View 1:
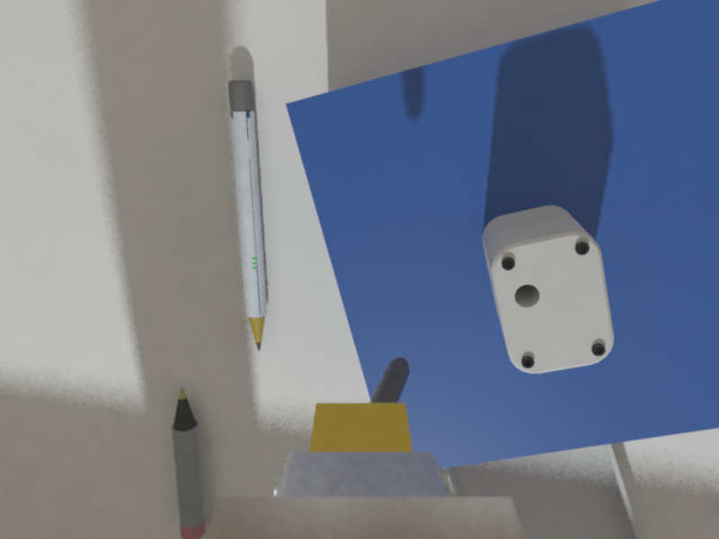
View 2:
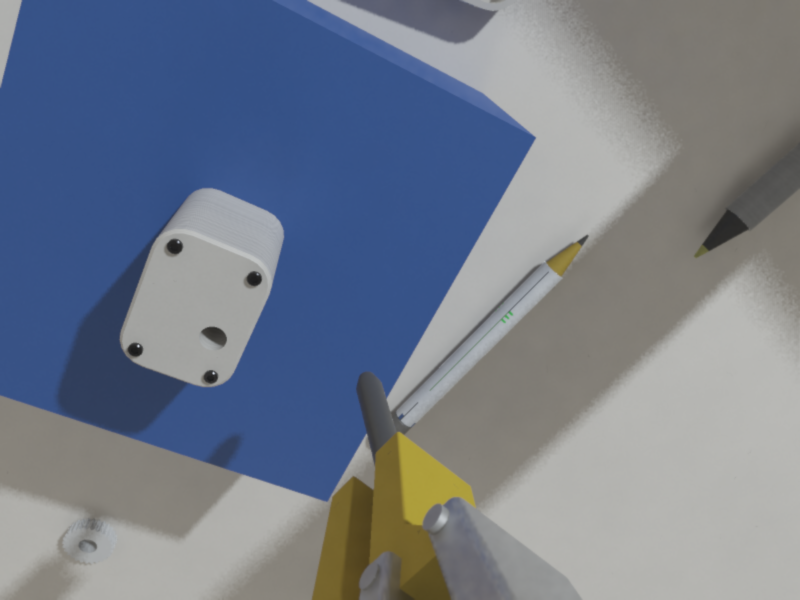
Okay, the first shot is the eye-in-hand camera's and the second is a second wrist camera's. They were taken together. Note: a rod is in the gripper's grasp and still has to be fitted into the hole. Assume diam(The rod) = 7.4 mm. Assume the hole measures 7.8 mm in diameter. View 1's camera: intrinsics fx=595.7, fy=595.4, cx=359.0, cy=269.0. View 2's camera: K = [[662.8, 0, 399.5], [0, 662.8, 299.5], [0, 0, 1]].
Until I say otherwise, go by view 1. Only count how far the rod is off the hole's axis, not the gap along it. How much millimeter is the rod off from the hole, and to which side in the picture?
41.5 mm to the left
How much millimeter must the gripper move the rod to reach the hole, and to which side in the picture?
41.5 mm to the right
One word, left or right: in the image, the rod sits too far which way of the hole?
left
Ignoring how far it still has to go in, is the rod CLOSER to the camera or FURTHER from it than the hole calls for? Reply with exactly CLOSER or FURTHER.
FURTHER
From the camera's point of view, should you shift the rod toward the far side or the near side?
The near side
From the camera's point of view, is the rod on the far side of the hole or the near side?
The far side
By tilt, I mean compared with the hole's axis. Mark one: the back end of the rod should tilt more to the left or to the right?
right
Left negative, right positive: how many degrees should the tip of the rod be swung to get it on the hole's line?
-9°
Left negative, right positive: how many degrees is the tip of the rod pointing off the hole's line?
9°
